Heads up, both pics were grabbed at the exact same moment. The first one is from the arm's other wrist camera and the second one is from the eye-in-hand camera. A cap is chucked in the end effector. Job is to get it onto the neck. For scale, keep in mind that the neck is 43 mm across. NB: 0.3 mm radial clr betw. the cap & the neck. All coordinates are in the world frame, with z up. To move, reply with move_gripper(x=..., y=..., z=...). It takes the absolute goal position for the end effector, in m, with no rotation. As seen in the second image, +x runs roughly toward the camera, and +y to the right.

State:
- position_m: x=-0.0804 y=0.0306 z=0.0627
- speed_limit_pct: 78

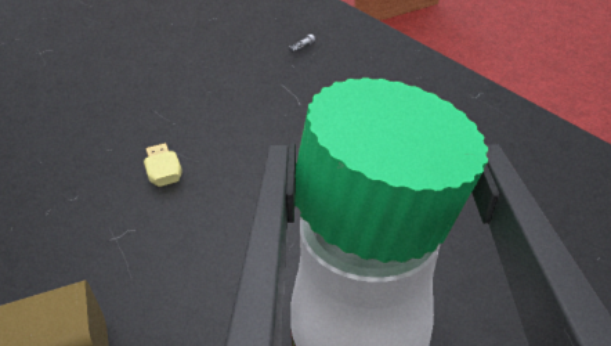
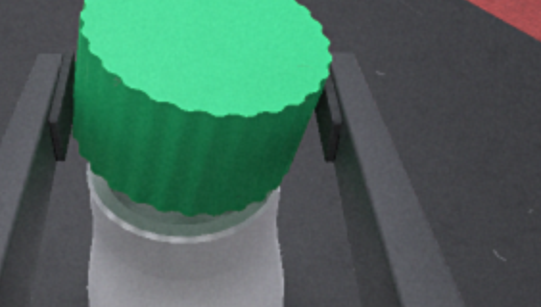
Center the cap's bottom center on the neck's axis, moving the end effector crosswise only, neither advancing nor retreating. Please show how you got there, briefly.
Now at x=-0.0804 y=0.0306 z=0.0627
Move by x=0.0017 y=-0.0001 z=0.0000
x: -0.0804 + 0.0017 = -0.0787
y: 0.0306 - 0.0001 = 0.0305
z: 0.0627 + 0.0000 = 0.0627
Final answer: move_gripper(x=-0.0787, y=0.0305, z=0.0627)
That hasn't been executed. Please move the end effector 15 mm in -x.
move_gripper(x=-0.0954, y=0.0306, z=0.0627)
